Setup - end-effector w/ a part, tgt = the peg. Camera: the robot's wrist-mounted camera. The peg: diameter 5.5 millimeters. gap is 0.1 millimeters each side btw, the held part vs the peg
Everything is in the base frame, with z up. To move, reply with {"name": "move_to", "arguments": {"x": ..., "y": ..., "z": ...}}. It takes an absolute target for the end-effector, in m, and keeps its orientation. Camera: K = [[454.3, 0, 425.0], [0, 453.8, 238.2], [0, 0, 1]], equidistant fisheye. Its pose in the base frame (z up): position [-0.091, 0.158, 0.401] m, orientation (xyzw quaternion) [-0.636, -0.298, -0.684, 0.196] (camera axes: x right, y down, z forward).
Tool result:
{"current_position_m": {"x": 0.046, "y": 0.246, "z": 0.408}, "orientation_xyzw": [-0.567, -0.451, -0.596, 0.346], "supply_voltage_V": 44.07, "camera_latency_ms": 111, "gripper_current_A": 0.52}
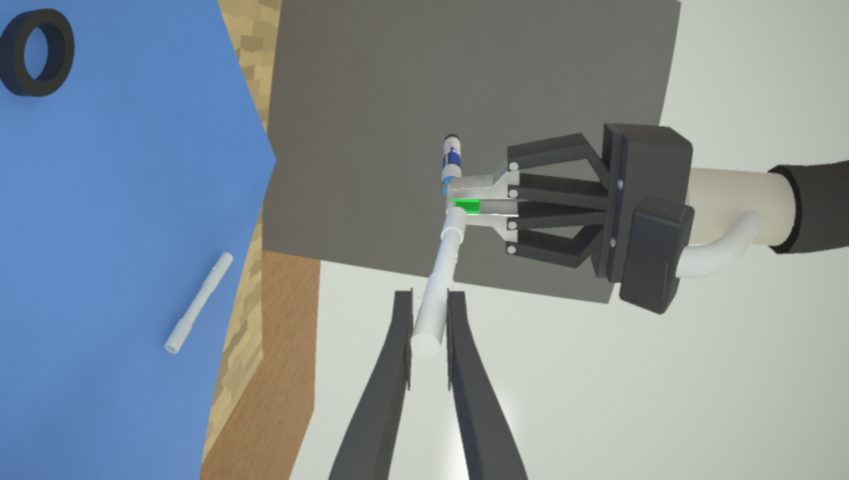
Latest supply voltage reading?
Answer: 44.07 V

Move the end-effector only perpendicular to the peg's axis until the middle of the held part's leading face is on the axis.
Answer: {"name": "move_to", "arguments": {"x": 0.046, "y": 0.246, "z": 0.405}}

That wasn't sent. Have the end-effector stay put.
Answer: {"name": "move_to", "arguments": {"x": 0.046, "y": 0.246, "z": 0.408}}
